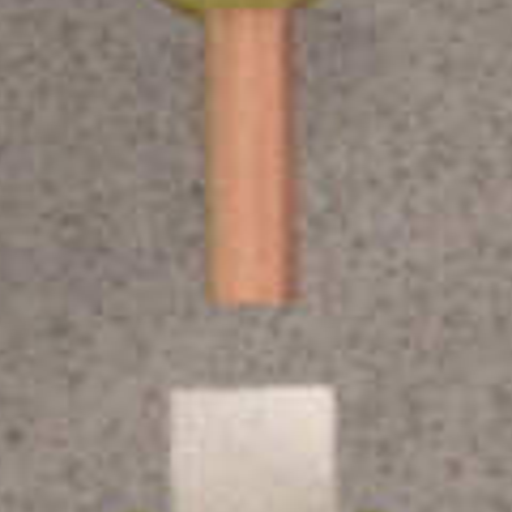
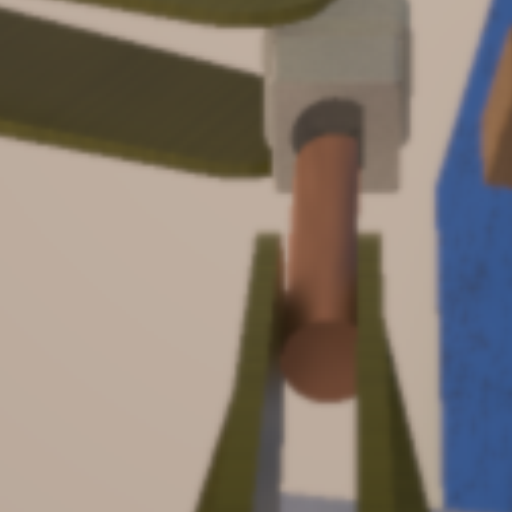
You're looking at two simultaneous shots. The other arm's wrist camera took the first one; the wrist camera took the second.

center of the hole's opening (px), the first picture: (252, 387)
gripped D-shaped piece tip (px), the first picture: (251, 303)
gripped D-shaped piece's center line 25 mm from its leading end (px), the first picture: (248, 37)
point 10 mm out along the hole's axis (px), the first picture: (250, 279)
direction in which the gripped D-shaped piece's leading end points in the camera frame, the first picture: [0.02, 0.99, -0.11]
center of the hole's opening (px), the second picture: (336, 138)
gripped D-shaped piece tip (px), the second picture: (335, 170)
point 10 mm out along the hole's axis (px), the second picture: (334, 180)
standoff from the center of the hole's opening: 7.8 mm
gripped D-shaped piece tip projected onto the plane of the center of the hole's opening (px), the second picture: (336, 138)
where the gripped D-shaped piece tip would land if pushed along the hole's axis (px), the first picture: (252, 387)

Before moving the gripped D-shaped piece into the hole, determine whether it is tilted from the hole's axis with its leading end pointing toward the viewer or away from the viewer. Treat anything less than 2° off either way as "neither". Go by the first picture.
neither
